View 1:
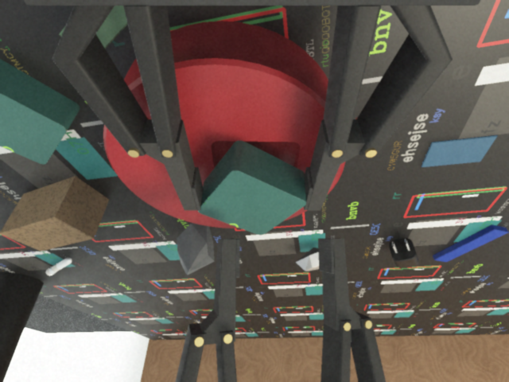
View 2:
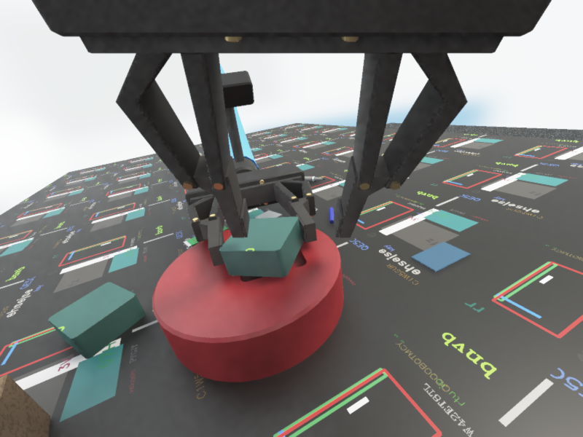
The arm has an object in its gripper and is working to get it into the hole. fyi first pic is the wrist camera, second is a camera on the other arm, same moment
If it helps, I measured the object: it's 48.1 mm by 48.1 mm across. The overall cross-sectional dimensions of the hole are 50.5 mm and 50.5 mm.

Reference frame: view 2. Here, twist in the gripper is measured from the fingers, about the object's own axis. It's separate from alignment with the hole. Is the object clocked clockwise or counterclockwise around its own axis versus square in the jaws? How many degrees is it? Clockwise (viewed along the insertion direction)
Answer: Clockwise, 32 degrees

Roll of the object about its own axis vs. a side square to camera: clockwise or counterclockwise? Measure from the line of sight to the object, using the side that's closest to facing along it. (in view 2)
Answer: Clockwise

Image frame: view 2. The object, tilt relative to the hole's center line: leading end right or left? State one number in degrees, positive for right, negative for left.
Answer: 3

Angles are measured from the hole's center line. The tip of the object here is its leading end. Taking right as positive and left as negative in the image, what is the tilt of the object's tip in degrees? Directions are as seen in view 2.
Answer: 3°

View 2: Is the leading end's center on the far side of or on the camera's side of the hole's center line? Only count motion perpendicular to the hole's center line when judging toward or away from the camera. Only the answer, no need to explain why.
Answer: Camera's side

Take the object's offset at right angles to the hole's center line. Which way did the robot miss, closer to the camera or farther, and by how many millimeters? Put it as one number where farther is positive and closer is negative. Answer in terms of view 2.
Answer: -4.3 mm

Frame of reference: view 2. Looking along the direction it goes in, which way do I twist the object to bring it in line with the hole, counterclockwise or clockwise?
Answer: Twist it 32° counterclockwise.

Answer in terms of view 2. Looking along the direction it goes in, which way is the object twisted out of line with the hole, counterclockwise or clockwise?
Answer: It's twisted 32° clockwise out of line.
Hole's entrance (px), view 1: (255, 171)
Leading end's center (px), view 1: (252, 178)
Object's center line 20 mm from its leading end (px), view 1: (250, 204)
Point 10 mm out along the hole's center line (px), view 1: (255, 184)
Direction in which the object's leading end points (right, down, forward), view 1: [0.07, -0.79, 0.61]
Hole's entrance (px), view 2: (269, 255)
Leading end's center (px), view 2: (267, 256)
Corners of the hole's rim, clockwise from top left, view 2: (236, 248), (291, 234), (308, 264), (241, 283)
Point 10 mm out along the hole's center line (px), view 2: (267, 245)
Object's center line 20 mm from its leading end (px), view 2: (261, 235)
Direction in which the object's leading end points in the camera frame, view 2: [0.20, 0.88, 0.44]
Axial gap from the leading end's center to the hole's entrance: 2.2 mm
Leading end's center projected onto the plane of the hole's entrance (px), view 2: (268, 259)
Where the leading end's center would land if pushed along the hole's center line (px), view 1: (252, 175)
